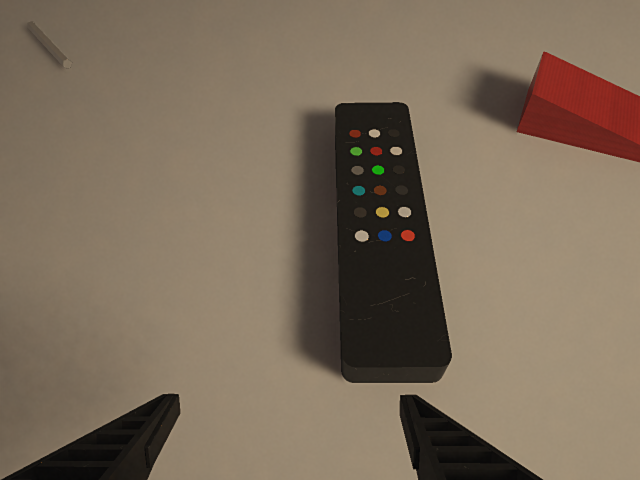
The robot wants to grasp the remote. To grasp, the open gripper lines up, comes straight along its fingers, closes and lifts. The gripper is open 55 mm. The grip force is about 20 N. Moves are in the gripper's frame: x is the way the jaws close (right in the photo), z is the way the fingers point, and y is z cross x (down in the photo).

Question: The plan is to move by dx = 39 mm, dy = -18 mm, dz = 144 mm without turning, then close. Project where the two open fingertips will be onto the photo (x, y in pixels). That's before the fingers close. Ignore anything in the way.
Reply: (331, 222) and (433, 221)

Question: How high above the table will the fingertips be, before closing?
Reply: 17 mm

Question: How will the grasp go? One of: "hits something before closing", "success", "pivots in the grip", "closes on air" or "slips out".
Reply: success
